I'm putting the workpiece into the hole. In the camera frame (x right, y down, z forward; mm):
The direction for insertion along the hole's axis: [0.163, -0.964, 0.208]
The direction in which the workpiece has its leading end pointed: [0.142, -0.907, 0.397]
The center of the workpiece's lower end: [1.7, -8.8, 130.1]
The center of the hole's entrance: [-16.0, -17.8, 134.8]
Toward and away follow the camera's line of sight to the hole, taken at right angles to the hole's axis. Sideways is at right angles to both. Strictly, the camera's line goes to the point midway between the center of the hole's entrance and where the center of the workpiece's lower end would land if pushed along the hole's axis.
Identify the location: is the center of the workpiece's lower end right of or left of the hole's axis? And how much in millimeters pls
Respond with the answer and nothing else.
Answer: 18.6 mm right
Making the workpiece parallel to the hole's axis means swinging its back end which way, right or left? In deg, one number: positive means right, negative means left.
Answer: 0
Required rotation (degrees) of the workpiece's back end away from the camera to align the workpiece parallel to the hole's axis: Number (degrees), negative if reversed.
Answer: +11
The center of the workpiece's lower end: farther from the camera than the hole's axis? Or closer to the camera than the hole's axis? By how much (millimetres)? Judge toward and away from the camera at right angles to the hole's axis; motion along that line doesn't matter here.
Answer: 4.8 mm closer
